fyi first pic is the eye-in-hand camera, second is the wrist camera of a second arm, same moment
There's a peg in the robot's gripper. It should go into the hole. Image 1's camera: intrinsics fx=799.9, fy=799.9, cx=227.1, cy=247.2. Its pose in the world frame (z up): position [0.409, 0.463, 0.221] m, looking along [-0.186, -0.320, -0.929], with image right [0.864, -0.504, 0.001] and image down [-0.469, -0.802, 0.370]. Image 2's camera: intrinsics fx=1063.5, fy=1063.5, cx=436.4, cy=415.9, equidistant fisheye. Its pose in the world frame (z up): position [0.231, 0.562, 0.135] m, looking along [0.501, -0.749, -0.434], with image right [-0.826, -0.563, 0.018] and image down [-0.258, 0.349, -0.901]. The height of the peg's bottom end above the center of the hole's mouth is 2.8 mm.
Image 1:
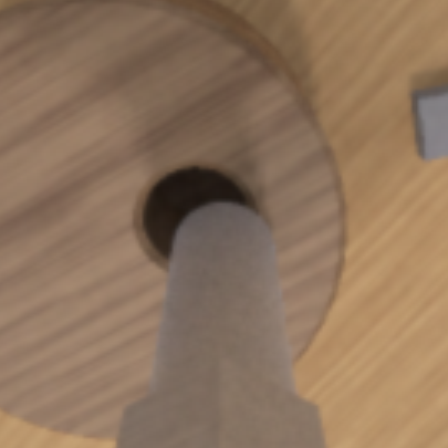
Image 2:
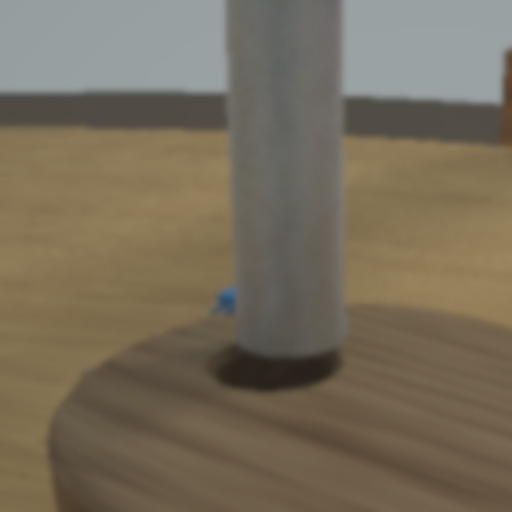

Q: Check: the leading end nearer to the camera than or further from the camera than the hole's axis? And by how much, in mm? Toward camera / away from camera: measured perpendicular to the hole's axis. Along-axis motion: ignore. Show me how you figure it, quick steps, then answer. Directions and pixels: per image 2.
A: Image 2: leading end at (291, 336), hole at (274, 363)
Image 1: leading end at (223, 250), hole at (195, 221)
Let g be the gap along the axis, d the offset away from image 2's camera, and s the offset to the right in image 2
s ≈ 4.0 mm
In image 2 it looks 5.6 mm out along the axis: 0.92 g + 0.39 d = 5.6
In image 1 it looks 7.0 mm across the axis (right is positive): 0.98 d - 0.18 s = 7.0
Solving: g = 2.7 mm, d = 7.9 mm
Final answer: Further, 7.9 mm

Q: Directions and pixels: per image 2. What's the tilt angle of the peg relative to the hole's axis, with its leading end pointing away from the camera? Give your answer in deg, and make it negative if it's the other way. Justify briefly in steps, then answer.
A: If it were straight, the peg would be seen about 69° from end-on
It's seen about 69° from end-on
Its back end leans 69 - 69 = 0°
Final answer: 0
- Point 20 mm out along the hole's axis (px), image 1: (192, 254)
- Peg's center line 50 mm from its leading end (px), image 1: (222, 360)
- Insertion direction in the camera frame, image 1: [0.00, -0.37, 0.93]
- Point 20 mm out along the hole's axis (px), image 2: (270, 271)
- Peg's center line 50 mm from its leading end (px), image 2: (285, 103)
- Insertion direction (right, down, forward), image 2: [-0.02, 0.90, 0.43]
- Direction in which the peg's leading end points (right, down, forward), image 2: [-0.02, 0.90, 0.43]
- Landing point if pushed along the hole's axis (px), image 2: (292, 348)
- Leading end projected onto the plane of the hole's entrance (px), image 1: (223, 246)
